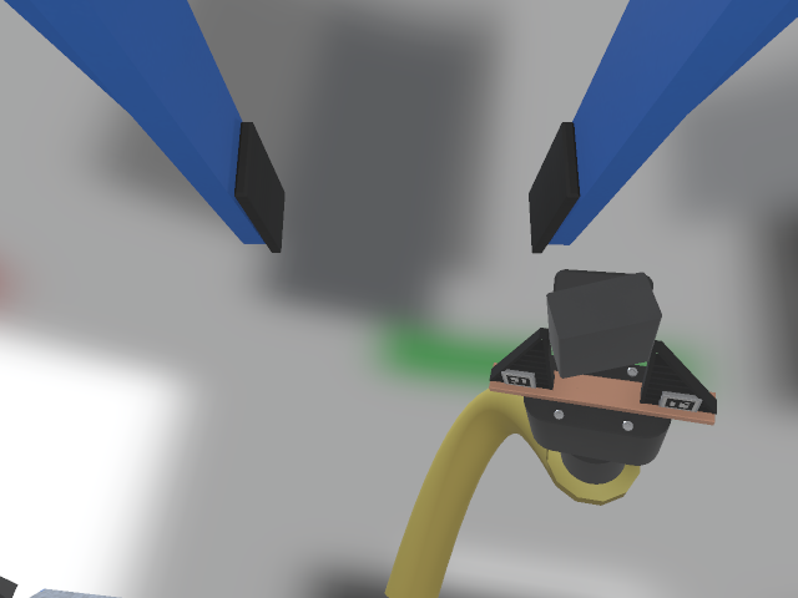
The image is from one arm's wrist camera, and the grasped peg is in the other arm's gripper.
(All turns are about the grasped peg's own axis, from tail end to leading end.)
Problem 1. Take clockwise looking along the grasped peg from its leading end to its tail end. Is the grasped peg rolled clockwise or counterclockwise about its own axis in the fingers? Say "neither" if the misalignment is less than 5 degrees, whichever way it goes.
Counterclockwise
